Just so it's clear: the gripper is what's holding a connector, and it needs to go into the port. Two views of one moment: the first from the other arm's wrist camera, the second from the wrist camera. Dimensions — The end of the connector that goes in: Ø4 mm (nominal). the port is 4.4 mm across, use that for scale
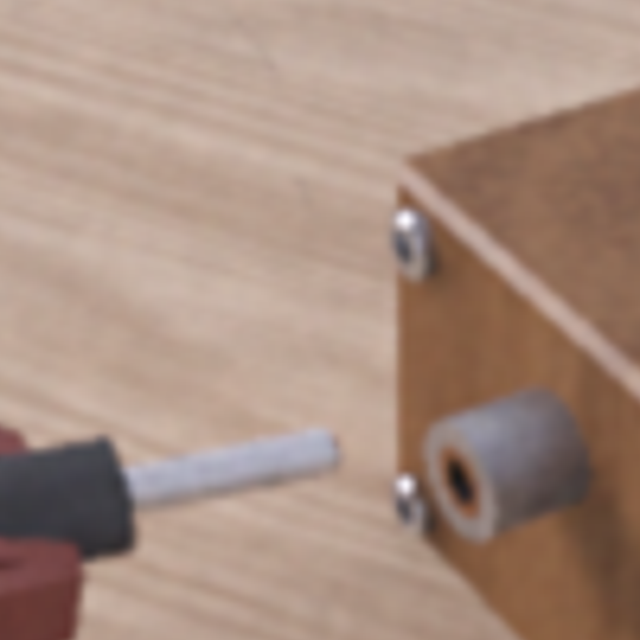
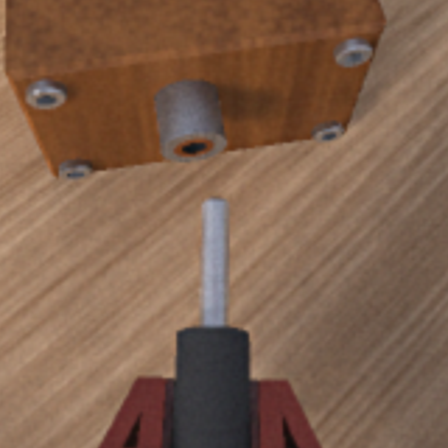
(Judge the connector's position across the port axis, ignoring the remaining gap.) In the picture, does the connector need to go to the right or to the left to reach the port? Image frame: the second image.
It needs to go to the left.
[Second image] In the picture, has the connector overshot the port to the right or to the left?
It has overshot to the right.
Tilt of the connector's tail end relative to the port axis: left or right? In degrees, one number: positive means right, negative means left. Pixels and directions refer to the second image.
-10
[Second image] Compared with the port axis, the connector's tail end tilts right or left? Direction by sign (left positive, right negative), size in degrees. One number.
10
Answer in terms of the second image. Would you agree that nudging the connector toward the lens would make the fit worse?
Yes
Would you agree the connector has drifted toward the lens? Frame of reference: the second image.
Yes
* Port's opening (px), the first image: (460, 481)
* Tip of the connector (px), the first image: (335, 450)
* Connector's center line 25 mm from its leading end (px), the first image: (31, 512)
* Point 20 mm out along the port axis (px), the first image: (257, 558)
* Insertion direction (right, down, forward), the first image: [0.81, -0.36, 0.46]
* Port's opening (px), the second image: (194, 147)
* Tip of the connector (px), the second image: (216, 200)
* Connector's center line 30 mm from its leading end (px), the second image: (211, 443)
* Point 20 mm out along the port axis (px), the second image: (212, 269)
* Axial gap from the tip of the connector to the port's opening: 13.1 mm
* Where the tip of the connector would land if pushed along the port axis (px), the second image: (202, 120)
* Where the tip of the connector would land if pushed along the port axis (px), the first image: (471, 401)
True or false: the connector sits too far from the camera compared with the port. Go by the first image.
False
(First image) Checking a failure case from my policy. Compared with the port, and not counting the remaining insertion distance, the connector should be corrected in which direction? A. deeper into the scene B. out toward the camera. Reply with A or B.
A
